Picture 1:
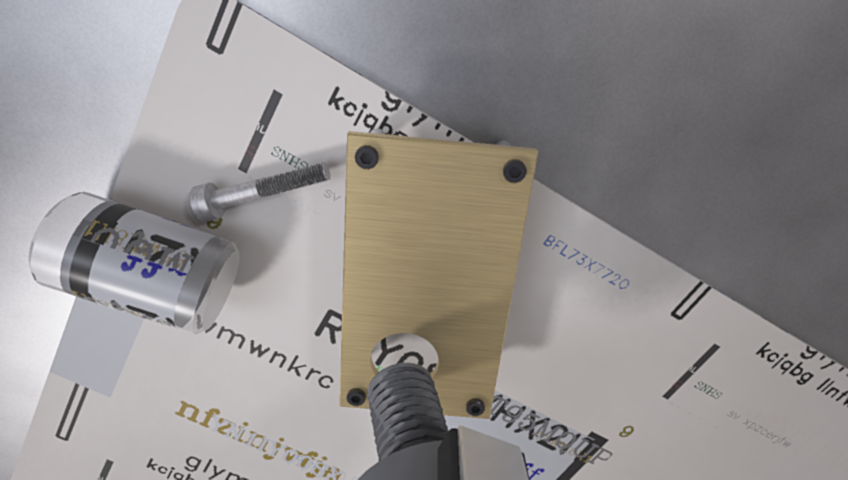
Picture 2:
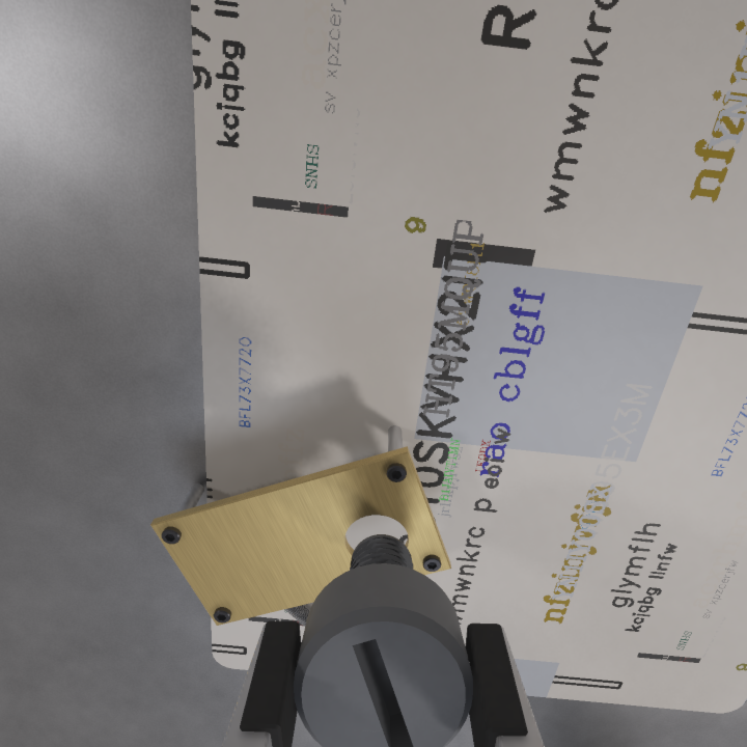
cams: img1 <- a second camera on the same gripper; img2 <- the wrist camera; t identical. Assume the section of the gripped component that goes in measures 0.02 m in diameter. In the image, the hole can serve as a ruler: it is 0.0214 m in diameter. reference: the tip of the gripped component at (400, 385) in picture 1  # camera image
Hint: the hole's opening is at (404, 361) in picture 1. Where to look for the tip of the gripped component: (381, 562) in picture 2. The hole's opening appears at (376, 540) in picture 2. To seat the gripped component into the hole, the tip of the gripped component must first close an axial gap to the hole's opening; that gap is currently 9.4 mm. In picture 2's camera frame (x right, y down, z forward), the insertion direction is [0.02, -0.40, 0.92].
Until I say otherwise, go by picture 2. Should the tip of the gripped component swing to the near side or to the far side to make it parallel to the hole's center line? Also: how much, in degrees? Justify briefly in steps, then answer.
If it were straight, the gripped component would be seen about 44° from end-on
It's seen about 29° from end-on
Its rear end leans 44 - 29 = 15° to the near side, so its tip points to the far side
Answer: Near side, 15°
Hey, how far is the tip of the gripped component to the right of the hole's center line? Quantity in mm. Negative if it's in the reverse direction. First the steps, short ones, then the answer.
Tip at (381, 562), hole at (376, 540)
Gap along the axis ≈ 9.4 mm
Pushed straight in, it lands at (381, 541)
Its miss has a component of 4.8 px right
Scale that way ≈ 3.0 px/mm
Offset = 4.8 / 3.0 = 1.6 mm
Answer: +1.6
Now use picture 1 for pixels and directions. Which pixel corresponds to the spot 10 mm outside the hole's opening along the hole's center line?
(402, 383)
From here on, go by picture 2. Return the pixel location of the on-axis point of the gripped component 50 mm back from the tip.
(383, 682)
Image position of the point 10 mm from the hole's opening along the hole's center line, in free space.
(376, 563)
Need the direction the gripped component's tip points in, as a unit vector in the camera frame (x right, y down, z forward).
[0.01, -0.14, 0.99]
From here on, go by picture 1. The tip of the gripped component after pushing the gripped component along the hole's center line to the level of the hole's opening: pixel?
(402, 365)
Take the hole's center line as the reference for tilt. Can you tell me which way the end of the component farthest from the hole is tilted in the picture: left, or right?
Right
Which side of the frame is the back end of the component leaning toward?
Right
